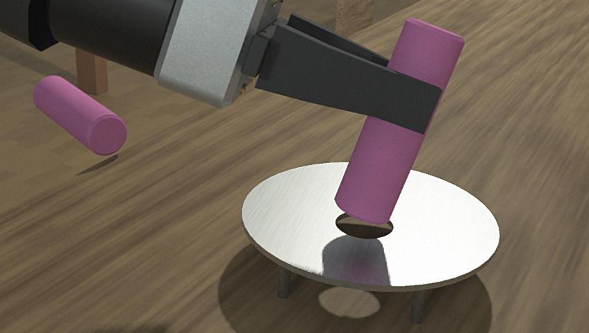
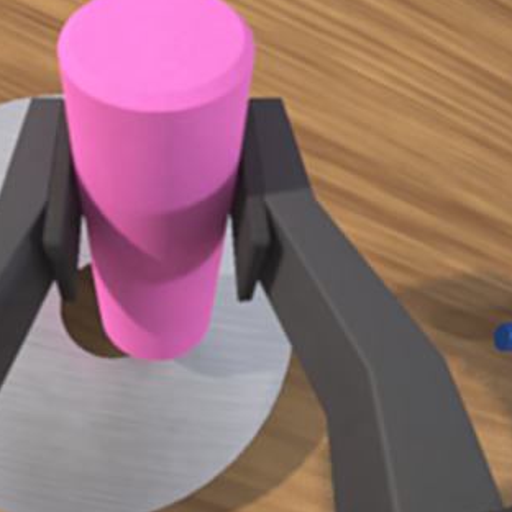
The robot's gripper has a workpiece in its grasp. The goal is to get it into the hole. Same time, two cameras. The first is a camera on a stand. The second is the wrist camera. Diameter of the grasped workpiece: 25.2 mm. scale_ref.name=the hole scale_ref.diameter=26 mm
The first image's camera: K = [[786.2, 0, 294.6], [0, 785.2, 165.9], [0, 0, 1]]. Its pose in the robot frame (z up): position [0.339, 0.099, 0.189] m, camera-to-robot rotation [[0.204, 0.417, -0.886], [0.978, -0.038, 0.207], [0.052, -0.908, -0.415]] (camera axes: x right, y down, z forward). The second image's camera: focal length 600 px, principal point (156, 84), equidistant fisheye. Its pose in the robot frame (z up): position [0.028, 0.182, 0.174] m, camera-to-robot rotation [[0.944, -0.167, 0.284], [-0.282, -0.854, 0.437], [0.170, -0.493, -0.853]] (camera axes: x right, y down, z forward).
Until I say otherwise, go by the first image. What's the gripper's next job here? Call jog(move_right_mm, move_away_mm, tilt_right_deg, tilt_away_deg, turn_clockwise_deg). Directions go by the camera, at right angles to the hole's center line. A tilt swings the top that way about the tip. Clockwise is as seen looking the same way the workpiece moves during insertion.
jog(2.2, 9.5, -16, -10, 0)
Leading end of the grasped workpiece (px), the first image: (360, 212)
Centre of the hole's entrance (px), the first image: (364, 224)
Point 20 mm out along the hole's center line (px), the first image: (368, 183)
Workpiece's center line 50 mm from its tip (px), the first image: (405, 103)
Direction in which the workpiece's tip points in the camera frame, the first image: [-0.35, 0.90, 0.26]
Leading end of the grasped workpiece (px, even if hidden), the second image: (156, 313)
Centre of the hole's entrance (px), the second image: (111, 308)
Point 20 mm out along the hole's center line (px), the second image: (121, 295)
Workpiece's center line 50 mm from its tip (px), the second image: (156, 188)
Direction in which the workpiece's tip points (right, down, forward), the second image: [0.00, 0.73, 0.69]
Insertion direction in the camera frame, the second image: [-0.17, 0.49, 0.85]
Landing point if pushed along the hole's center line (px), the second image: (149, 319)
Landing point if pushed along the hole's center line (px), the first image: (358, 234)
